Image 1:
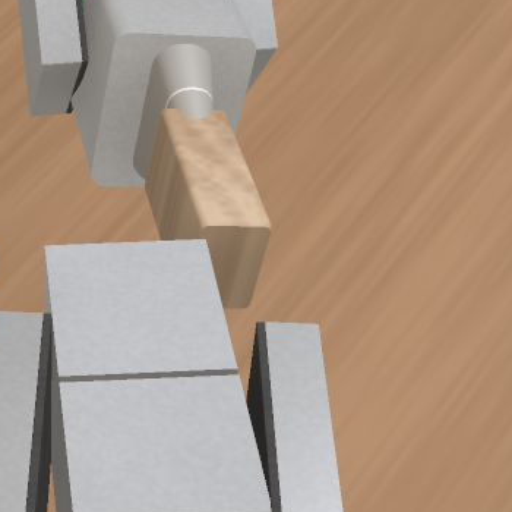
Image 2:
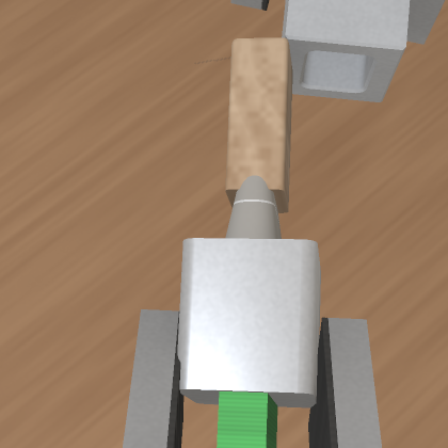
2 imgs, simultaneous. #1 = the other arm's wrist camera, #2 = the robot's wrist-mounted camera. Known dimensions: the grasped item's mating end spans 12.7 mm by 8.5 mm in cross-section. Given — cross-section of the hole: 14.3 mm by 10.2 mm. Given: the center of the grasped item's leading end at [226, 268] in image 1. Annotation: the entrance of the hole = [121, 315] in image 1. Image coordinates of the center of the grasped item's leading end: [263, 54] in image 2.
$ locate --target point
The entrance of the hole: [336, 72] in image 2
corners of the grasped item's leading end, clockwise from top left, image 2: [232, 38], [287, 37], [291, 70], [241, 70]
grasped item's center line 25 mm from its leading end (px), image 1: [182, 144]
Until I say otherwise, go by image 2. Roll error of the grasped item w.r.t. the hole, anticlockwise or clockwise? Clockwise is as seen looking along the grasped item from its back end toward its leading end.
anticlockwise
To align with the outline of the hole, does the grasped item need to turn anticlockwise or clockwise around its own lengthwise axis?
clockwise
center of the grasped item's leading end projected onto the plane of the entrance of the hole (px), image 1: [227, 272]
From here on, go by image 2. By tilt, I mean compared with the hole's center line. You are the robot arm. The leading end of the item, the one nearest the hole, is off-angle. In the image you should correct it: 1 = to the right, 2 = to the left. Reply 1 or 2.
1
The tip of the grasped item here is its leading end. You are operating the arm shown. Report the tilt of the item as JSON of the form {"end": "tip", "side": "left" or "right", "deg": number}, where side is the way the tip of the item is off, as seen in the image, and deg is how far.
{"end": "tip", "side": "left", "deg": 4}
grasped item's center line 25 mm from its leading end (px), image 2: [257, 211]
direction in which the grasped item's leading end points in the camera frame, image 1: [0.11, 0.64, -0.76]
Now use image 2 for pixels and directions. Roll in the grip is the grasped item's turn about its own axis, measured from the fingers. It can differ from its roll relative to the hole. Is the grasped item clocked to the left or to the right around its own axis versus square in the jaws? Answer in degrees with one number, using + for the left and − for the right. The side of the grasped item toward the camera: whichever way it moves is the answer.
7
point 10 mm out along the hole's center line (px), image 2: [331, 132]
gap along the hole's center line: 0.7 mm
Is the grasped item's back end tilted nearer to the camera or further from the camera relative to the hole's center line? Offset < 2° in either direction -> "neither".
neither
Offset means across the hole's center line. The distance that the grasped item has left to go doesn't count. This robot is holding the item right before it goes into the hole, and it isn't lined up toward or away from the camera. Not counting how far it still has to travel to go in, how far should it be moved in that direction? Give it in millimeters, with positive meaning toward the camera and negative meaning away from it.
-6.3 mm
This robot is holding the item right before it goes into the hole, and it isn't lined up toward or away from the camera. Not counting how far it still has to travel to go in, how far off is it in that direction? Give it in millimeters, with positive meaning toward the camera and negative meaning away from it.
+6.3 mm
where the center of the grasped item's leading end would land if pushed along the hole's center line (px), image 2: [263, 50]
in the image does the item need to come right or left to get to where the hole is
right
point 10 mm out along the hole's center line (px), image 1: [112, 260]
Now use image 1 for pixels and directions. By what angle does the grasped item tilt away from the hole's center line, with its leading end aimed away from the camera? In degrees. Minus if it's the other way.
1
